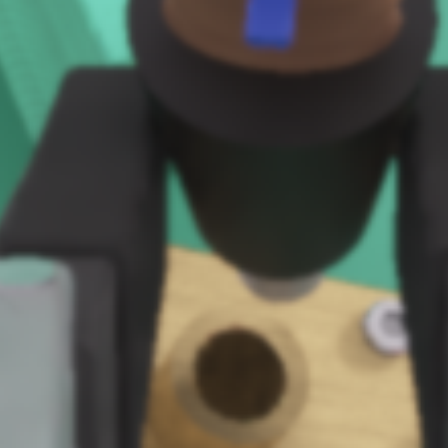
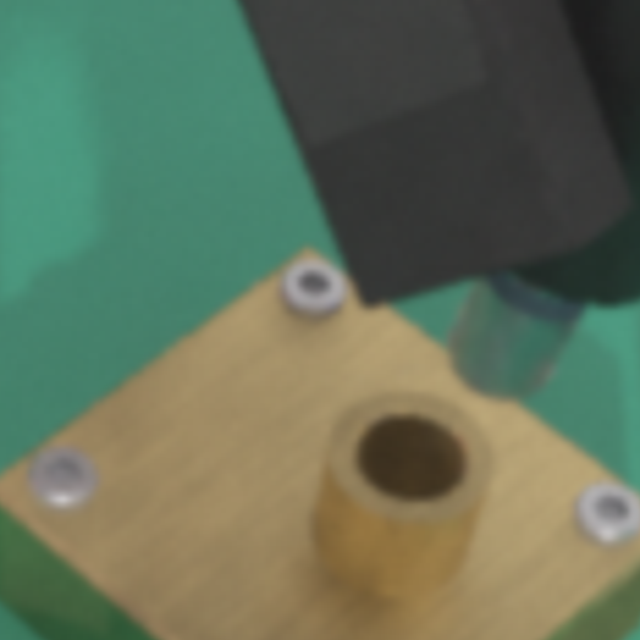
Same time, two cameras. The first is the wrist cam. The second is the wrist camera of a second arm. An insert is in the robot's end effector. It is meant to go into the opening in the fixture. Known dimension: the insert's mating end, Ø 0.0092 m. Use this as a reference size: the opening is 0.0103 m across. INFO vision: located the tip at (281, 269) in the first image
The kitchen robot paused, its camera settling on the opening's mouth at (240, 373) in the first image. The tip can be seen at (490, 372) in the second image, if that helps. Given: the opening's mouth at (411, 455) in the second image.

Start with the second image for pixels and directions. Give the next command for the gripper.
Swing the insert's top 10 degrees to the left and 13 degrees nearer to the camera, pivoting on its tip. Move the insert 5 mm to the left and 2 mm further from the camera. Then guide it straight in.
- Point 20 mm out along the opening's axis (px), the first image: (292, 302)
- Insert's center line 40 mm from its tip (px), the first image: (281, 48)
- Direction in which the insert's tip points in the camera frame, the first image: [0.00, 0.60, 0.80]
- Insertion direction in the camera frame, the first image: [-0.27, 0.52, 0.81]
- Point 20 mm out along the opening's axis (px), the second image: (450, 306)
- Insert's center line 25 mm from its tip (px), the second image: (617, 128)
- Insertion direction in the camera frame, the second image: [-0.04, 0.52, 0.85]
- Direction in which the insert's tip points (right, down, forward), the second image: [-0.26, 0.63, 0.73]
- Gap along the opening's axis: 16 mm
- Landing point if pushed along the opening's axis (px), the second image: (456, 486)
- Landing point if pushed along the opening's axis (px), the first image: (242, 326)
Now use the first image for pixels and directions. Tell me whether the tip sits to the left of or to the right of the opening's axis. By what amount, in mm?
0 mm
